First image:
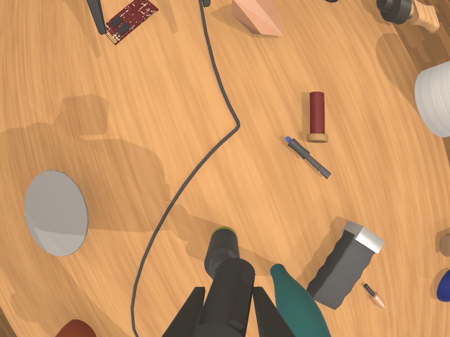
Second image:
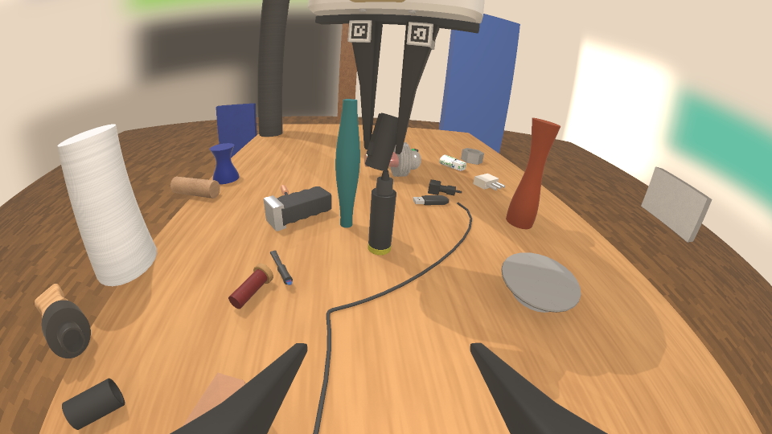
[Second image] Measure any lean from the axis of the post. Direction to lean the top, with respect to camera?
Toward the camera.
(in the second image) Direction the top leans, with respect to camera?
Away from the camera.
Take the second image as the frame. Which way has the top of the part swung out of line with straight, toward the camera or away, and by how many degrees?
Away from the camera, 11°
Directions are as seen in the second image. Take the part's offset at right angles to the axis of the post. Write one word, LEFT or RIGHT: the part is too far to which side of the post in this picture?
LEFT
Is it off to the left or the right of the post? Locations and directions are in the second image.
left
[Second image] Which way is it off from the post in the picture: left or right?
Left
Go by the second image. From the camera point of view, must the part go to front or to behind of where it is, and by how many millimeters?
To behind, 2.1 mm
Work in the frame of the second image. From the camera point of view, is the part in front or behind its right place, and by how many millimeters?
In front, 2.1 mm
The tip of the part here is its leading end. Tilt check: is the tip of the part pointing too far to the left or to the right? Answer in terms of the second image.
left
